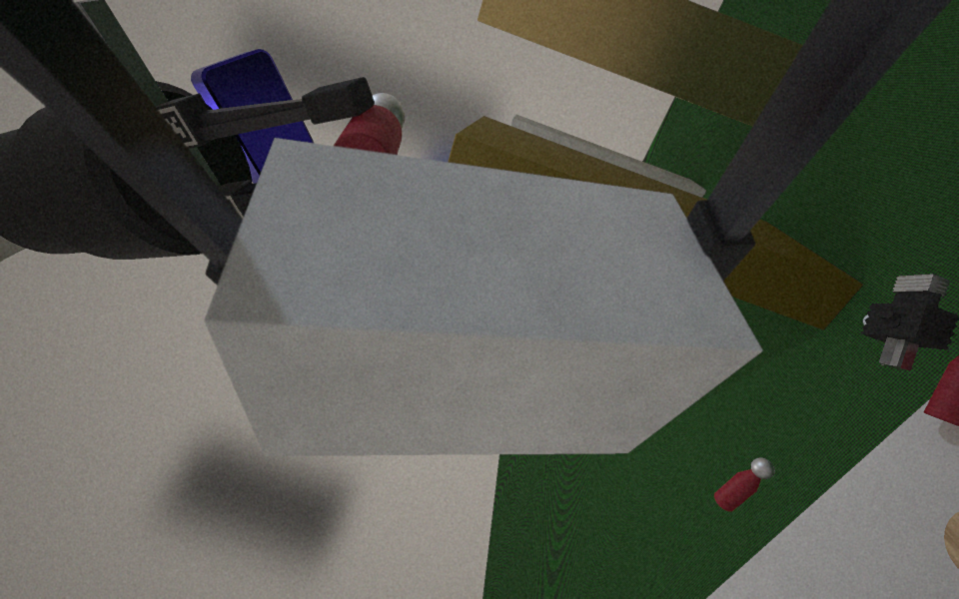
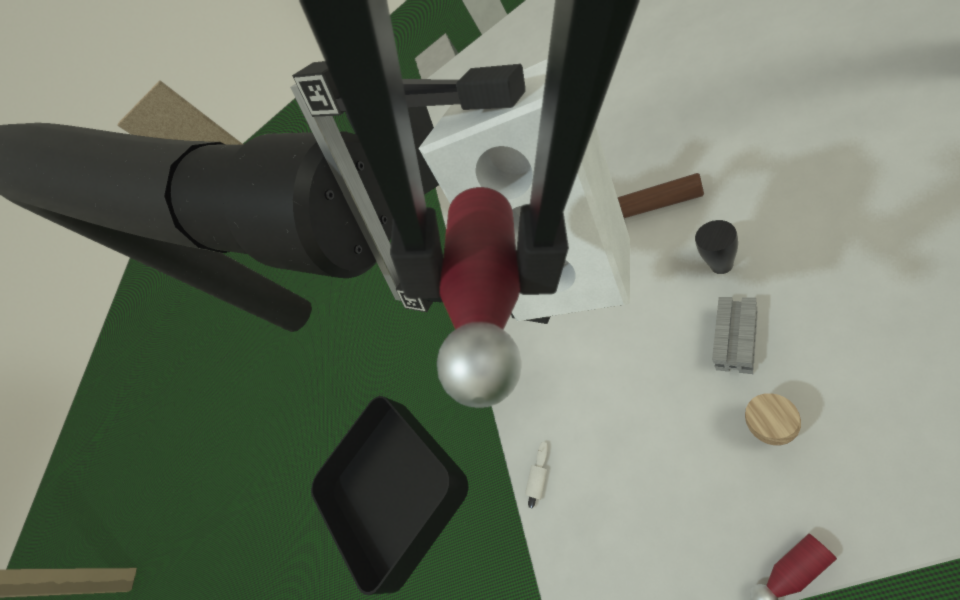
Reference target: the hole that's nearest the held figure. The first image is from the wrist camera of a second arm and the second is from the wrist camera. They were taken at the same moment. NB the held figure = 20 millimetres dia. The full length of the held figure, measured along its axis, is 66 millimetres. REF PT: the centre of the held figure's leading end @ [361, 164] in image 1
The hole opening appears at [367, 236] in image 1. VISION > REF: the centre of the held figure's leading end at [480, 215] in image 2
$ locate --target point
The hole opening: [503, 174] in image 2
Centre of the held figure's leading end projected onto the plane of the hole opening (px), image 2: [503, 161]
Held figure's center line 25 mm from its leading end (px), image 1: [372, 140]

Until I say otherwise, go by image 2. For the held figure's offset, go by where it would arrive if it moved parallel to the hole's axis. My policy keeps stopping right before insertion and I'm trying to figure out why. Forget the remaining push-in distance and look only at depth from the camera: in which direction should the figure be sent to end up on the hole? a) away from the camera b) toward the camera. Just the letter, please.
a

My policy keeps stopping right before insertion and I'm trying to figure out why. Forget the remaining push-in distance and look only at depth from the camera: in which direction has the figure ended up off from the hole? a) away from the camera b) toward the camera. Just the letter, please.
b
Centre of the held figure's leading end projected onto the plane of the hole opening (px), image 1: [349, 239]

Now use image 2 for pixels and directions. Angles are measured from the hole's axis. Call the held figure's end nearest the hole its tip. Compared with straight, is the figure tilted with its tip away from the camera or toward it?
It's tilted with its tip away from the camera.

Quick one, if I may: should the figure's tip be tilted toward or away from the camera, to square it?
Toward
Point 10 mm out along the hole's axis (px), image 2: [498, 187]
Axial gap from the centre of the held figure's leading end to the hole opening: 35.4 mm
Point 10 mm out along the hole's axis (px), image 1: [370, 212]
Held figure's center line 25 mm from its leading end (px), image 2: [480, 267]

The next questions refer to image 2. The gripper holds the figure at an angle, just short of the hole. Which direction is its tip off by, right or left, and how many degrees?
Left, 12.4 degrees

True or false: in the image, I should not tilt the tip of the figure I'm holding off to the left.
True
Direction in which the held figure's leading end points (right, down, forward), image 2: [0.00, -0.69, 0.72]

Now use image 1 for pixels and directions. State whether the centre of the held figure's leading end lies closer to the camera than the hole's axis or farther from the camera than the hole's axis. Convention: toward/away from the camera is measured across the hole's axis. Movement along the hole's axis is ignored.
Farther
